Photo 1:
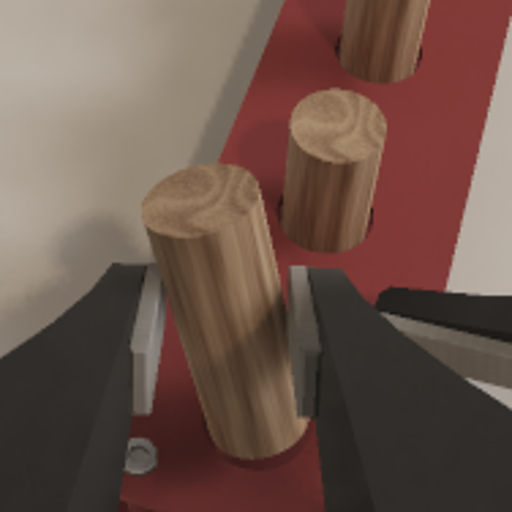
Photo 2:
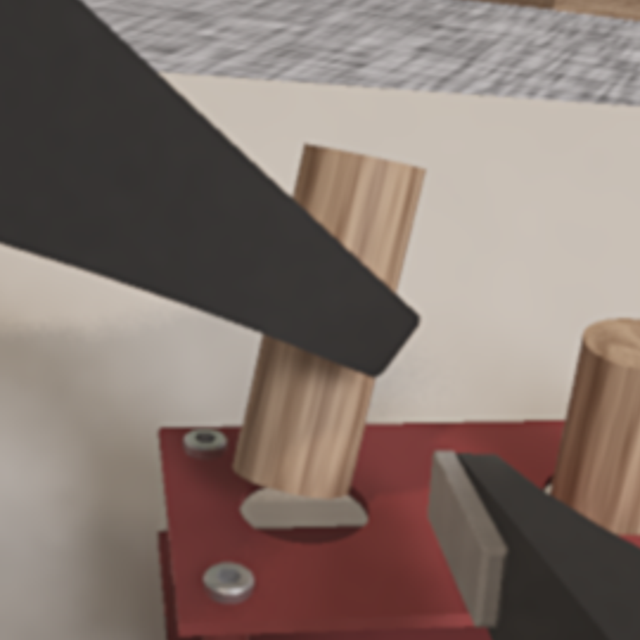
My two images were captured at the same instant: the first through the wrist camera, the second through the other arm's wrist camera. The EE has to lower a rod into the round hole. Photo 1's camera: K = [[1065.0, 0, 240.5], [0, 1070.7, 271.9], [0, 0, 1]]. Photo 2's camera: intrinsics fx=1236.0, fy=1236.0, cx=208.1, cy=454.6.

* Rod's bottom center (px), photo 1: (259, 419)
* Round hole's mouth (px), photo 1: (257, 418)
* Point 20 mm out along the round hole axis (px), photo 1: (263, 345)
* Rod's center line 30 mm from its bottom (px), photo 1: (211, 242)
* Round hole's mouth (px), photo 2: (304, 506)
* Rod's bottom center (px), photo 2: (290, 479)
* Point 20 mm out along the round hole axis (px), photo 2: (317, 350)
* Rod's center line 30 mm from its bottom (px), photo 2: (351, 214)
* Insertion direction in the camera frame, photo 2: [-0.03, 0.85, 0.52]
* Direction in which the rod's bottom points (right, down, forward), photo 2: [-0.20, 0.95, 0.23]
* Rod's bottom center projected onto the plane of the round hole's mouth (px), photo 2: (288, 509)
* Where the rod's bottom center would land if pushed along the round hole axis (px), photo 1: (257, 432)
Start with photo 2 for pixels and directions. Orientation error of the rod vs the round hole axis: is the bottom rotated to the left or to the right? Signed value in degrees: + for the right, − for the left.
-8
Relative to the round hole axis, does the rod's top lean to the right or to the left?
Right
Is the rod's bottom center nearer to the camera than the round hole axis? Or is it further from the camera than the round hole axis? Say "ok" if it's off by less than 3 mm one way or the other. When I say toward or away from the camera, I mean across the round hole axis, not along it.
ok
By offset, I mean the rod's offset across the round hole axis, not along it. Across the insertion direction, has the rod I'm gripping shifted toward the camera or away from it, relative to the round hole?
It has shifted toward the camera.
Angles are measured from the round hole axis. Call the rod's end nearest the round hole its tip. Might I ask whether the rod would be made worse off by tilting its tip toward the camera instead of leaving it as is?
Yes
